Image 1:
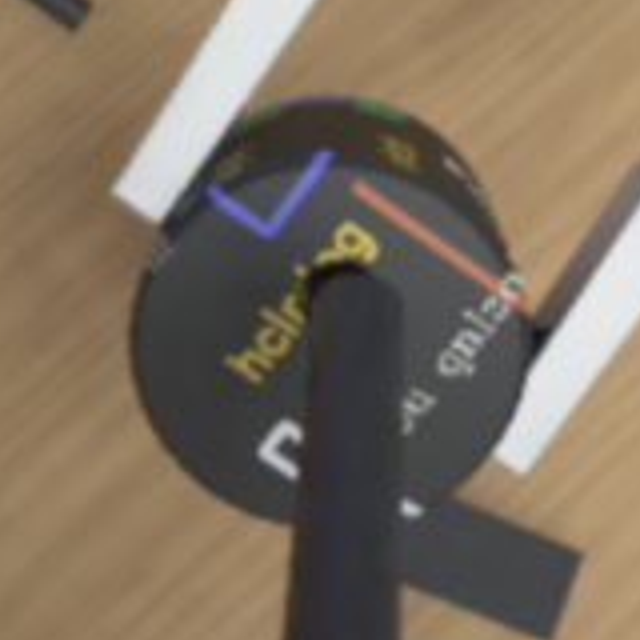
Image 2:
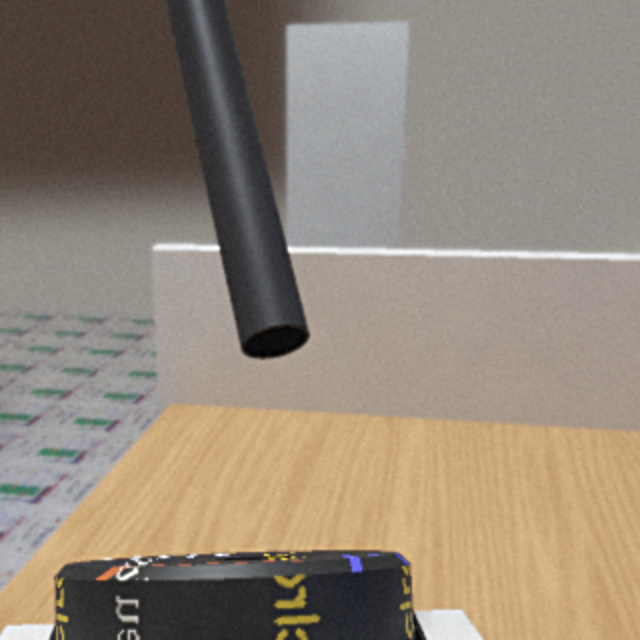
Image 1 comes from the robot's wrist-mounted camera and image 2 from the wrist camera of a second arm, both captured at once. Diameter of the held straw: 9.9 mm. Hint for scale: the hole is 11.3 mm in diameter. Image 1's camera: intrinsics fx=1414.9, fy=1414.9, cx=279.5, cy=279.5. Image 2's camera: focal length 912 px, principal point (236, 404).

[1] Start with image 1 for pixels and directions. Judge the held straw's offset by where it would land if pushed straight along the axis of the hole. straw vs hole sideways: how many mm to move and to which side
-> 2.1 mm, left
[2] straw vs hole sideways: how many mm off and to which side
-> 2.1 mm, right
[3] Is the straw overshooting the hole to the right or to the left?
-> right
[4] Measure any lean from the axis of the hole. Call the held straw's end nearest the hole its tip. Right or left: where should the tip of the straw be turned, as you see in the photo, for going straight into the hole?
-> left
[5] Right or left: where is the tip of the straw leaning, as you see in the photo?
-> right
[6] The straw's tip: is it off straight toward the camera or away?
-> Toward, by 18°.
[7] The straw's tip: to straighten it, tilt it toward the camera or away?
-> Away, by 18°.
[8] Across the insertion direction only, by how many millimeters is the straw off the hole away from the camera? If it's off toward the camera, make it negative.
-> -8.8 mm
